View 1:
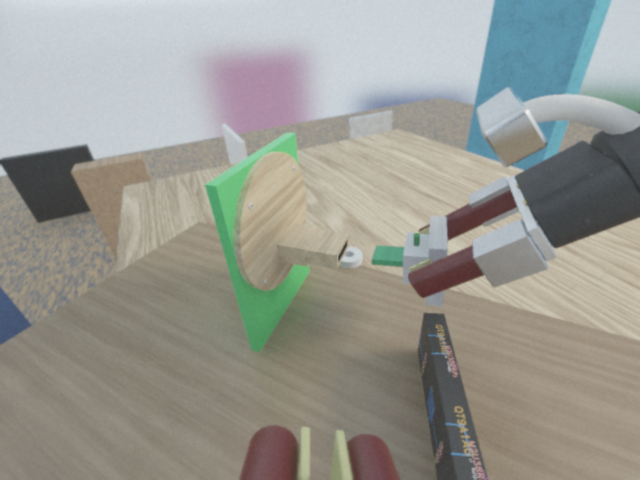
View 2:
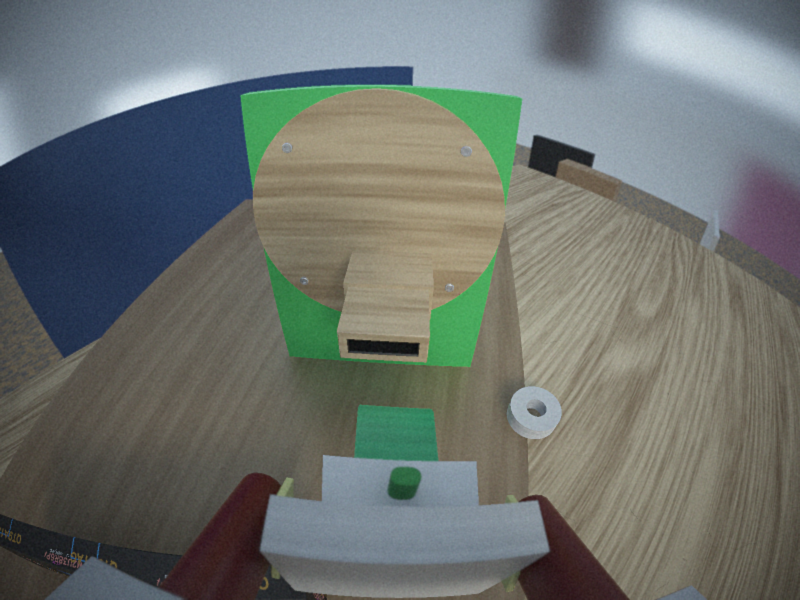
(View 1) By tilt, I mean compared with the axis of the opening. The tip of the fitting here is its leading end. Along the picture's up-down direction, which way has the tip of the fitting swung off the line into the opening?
Downward
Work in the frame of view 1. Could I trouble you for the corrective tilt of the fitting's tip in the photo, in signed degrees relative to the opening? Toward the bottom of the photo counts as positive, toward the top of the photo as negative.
-5°
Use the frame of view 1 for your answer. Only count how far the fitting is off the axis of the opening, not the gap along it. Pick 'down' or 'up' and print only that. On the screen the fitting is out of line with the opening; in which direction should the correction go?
down
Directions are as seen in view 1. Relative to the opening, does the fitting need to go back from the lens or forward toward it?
Forward toward the lens, 6.8 mm.
